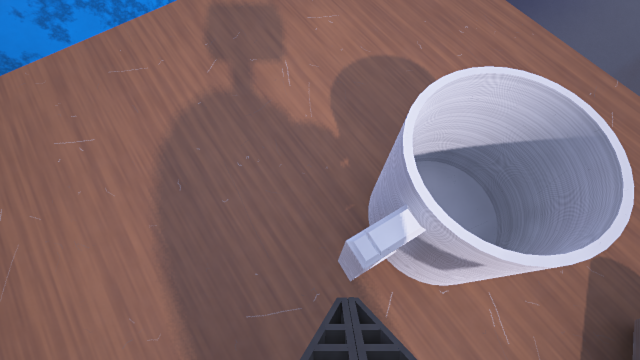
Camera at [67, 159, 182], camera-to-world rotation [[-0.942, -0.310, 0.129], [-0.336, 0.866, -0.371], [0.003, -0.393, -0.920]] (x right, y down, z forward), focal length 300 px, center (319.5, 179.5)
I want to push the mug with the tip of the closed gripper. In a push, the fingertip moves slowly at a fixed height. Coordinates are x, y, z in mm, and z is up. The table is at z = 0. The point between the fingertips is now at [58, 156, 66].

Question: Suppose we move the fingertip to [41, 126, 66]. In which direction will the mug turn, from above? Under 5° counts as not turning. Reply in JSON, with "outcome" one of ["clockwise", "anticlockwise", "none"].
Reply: {"outcome": "none"}

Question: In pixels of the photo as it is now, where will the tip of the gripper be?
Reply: [413, 245]
